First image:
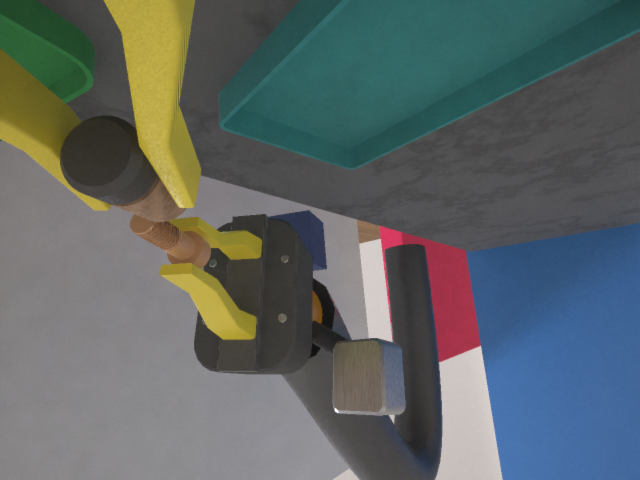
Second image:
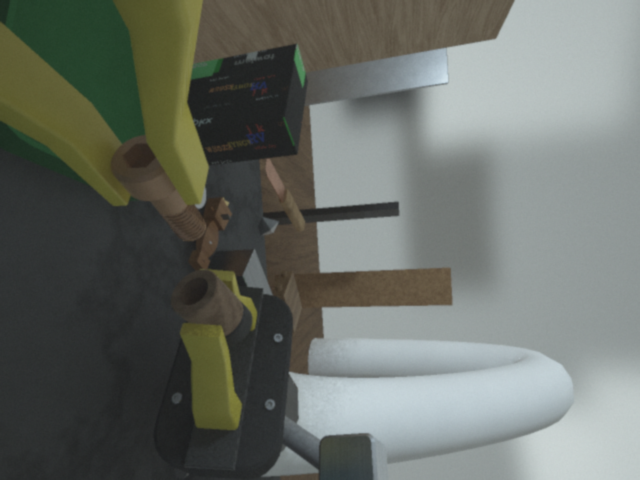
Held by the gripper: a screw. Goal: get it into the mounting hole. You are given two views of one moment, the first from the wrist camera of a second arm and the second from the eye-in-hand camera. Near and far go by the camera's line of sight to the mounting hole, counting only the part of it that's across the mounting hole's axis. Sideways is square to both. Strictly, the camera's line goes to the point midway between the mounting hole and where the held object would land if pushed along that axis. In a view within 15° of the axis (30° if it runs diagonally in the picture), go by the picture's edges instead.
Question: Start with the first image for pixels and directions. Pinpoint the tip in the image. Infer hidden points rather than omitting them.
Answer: (142, 220)
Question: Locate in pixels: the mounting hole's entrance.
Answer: (162, 191)
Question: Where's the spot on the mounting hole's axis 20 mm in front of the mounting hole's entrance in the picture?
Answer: (189, 207)
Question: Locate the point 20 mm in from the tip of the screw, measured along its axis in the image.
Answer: (176, 242)
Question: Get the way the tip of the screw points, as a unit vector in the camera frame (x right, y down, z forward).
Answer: [-0.19, -0.36, -0.92]
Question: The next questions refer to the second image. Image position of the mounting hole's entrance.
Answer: (193, 291)
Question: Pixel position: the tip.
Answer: (191, 228)
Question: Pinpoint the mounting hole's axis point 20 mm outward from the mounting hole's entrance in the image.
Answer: (156, 257)
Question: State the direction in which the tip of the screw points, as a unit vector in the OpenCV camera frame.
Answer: [0.04, 0.47, 0.88]
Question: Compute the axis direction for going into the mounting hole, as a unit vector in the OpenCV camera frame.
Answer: [0.28, 0.59, 0.76]
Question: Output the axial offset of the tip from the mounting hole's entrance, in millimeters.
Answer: 15.4
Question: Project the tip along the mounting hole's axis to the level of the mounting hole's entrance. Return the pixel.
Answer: (215, 255)
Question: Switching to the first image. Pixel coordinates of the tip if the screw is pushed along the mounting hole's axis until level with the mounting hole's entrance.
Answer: (114, 209)
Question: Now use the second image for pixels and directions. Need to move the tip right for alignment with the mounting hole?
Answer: No
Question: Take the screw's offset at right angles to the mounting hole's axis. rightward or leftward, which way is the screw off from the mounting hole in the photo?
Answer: rightward
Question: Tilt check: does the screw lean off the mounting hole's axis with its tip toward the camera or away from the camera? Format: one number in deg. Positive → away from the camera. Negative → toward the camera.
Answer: 17
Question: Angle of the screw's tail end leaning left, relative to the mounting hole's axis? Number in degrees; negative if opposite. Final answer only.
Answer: -3
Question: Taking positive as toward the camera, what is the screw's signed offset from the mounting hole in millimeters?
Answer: -5.9 mm
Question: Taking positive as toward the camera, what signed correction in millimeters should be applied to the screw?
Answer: +5.9 mm
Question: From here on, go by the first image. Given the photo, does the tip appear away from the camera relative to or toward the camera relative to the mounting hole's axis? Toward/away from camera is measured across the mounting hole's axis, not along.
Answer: Away
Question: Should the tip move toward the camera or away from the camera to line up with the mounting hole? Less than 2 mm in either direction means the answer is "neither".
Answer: Toward
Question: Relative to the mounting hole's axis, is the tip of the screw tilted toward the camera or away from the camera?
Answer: Away
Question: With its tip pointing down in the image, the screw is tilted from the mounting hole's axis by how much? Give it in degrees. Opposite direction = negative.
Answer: -9
